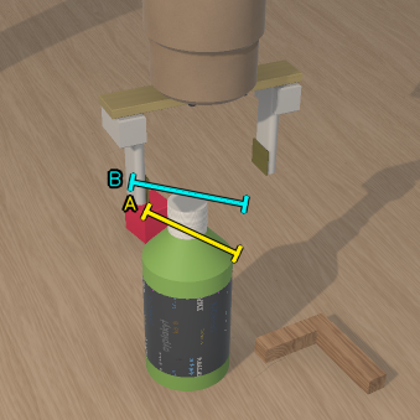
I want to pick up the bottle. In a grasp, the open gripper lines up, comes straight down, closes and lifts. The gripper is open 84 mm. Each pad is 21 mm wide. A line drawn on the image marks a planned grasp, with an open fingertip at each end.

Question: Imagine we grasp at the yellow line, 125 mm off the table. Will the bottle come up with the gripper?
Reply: Yes.
